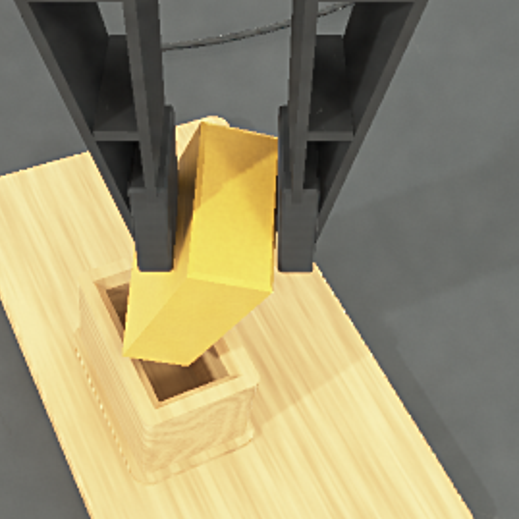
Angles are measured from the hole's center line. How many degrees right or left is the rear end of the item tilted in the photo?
12° right.
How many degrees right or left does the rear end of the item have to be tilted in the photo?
12° left.
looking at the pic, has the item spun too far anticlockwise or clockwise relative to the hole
clockwise
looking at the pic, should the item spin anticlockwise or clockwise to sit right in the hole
anticlockwise
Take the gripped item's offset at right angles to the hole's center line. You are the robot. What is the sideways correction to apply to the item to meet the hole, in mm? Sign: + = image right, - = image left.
+1.8 mm
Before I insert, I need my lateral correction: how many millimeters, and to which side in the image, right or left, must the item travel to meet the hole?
1.8 mm, right
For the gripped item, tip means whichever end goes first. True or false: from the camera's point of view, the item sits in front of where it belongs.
False
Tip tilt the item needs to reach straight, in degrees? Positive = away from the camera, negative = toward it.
-14°
